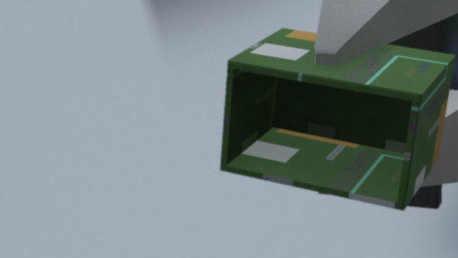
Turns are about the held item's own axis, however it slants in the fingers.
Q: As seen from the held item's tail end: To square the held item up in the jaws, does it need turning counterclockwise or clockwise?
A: Clockwise

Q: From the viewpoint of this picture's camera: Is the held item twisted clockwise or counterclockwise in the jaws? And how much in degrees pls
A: Clockwise, 7.7 degrees
